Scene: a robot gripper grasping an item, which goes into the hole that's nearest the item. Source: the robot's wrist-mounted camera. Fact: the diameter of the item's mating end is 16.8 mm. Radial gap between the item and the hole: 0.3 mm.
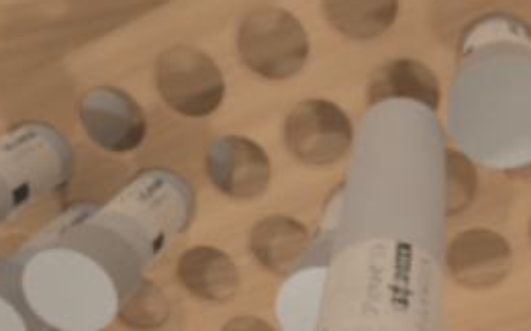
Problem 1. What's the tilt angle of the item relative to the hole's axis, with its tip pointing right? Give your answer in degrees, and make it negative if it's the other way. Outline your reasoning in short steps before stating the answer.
Tip at (401, 136)
50 mm back along its center line: (382, 314)
If it were straight, that would be at (365, 253)
The difference has a component of 14.8 px right
At about 7.52 px/mm, that's 14.8 / 7.52 = 2.0 mm
Its back end leans asin(2.0 / 50) = 2° that way, so its tip points left
=> -2
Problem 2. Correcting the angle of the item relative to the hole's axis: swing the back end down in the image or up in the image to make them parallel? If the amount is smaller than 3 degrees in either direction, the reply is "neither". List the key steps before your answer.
Tip at (401, 136)
50 mm back along its center line: (382, 314)
If it were straight, that would be at (365, 253)
The difference has a component of 64.1 px down in the image
At about 6.64 px/mm, that's 64.1 / 6.64 = 9.7 mm
Its back end leans asin(9.7 / 50) = 11° that way, so its tip points up in the image
=> Up
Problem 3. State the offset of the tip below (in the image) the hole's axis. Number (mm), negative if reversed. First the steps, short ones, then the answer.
Tip at (401, 136), hole at (403, 95)
Gap along the axis ≈ 42.1 mm
Pushed straight in, it lands at (417, 83)
Its miss has a component of 12.7 px up in the image
Scale that way ≈ 4.1 px/mm
Offset = 12.7 / 4.1 = 3.1 mm
=> -3.1
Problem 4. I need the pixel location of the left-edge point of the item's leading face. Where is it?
(361, 135)
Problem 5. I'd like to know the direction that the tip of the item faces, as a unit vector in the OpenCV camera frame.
[0.05, -0.60, 0.80]
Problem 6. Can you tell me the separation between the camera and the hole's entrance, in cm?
18.3 cm
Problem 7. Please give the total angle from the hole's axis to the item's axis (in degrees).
11 degrees
